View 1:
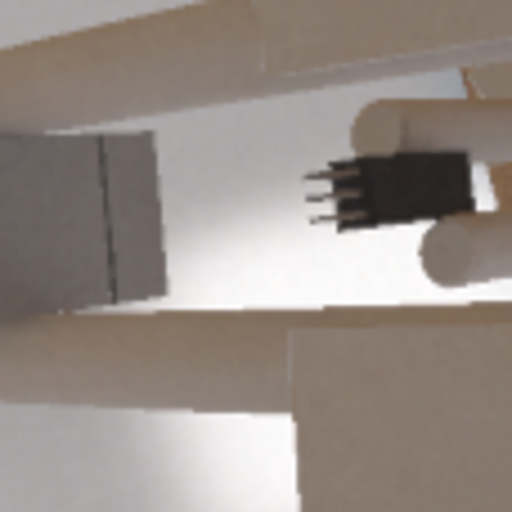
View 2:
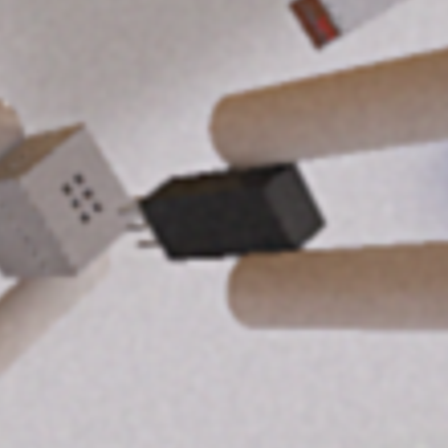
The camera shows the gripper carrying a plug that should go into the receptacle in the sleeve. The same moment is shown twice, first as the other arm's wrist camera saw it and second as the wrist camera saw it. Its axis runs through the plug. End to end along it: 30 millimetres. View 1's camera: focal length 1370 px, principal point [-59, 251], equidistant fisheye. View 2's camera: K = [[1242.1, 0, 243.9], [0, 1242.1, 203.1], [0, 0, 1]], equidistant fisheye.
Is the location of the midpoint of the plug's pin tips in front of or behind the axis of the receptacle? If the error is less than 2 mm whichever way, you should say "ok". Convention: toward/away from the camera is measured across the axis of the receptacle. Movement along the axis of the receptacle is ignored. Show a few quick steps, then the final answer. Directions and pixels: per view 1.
View 1: tip at [317, 197], receptacle at [115, 217]
View 2: tip at [135, 222], receptacle at [82, 198]
Let g be the gap along the axis, d the offset away from view 1's camera, and s the offset downward in view 1
s ≈ -0.1 mm
In view 1 it looks 23.6 mm out along the axis: 0.72 g - 0.69 d = 23.6
In view 2 it looks 6.3 mm out along the axis: 0.53 g + 0.75 d + 0.4 s = 6.3
Solving: g = 24.4 mm, d = -8.8 mm
=> In front

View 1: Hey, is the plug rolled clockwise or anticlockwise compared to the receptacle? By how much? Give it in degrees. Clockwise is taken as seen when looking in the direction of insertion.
3° clockwise

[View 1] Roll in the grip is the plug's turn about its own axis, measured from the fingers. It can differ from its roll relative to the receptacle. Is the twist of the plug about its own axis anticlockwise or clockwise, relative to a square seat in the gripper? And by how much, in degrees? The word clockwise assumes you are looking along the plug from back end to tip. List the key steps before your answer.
Across its tip, its midline runs from [313, 172] to [320, 222]
Square in the fingers, that would run from [305, 177] to [329, 218]
So it's rolled about 28° anticlockwise
=> 28° anticlockwise

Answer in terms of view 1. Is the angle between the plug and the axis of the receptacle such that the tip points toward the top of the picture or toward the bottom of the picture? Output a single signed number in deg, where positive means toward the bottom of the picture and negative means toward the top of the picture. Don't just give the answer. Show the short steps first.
Tip at [317, 197]
30 mm back along its center line: [453, 185]
If it were straight, that would be at [453, 185]
The difference has a component of 0.0 px toward the top of the picture
At about 7.58 px/mm, that's 0.0 / 7.58 = 0.0 mm
Its back end leans asin(0.0 / 30) = 0° that way
=> 0
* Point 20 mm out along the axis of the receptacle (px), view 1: [237, 206]
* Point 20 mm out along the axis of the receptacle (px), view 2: [161, 187]
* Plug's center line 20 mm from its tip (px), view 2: [235, 212]
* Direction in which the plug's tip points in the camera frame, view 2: [-0.63, 0.07, 0.77]
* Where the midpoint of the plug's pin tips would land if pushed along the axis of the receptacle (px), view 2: [40, 232]
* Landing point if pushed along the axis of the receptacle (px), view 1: [174, 210]

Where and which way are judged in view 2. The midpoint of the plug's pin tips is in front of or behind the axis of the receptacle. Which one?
In front

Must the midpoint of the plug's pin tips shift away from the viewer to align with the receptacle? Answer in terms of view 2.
Yes
